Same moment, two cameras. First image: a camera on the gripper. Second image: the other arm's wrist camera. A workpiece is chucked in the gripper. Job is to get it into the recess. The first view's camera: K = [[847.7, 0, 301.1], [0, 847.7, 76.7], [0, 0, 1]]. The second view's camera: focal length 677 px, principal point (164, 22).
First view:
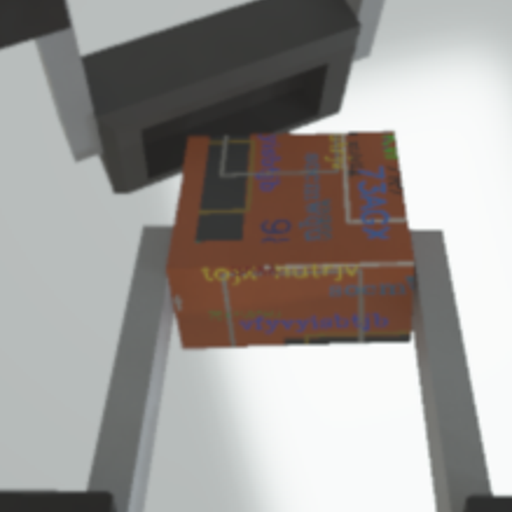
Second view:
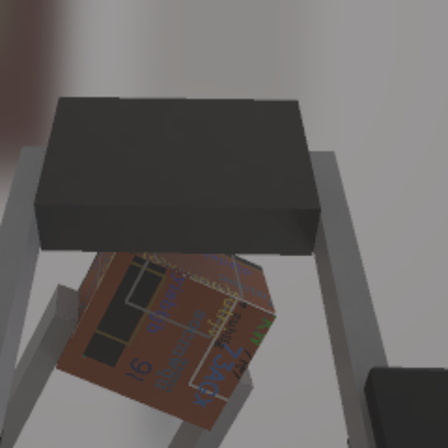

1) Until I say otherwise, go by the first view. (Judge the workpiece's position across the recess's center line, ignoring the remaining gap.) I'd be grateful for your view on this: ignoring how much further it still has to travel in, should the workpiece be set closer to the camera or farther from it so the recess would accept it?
farther
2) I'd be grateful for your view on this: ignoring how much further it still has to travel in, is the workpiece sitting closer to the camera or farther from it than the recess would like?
closer
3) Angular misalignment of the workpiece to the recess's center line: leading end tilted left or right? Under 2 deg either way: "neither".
right
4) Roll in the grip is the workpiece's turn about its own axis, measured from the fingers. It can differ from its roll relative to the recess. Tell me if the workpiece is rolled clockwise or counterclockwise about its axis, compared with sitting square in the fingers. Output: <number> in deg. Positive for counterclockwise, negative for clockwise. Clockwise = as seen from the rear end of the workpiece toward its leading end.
3
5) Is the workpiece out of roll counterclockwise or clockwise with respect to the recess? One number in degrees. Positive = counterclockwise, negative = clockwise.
2
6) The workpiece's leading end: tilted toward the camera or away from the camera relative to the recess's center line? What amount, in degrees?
away, 29 deg
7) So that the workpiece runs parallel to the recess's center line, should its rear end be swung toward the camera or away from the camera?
away
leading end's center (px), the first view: (294, 173)
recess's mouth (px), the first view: (237, 122)
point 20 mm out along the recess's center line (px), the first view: (279, 206)
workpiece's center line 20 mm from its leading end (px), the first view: (293, 251)
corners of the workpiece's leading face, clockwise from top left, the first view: (188, 137), (395, 129), (393, 207), (200, 213)
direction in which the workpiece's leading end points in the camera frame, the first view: [0.00, -0.58, 0.82]
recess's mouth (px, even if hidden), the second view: (175, 200)
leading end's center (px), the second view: (195, 258)
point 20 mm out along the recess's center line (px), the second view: (174, 258)
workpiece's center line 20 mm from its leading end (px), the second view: (157, 328)
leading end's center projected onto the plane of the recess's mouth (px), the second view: (197, 210)
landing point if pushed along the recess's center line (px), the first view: (259, 106)
